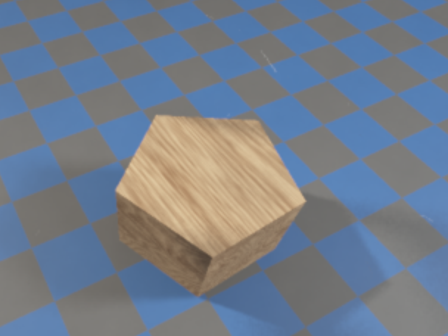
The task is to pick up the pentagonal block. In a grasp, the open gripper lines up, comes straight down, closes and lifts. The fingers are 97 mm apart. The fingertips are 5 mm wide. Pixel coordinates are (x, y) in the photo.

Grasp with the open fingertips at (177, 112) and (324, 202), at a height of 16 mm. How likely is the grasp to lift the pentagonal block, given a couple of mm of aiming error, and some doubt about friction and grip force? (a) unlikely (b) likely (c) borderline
a
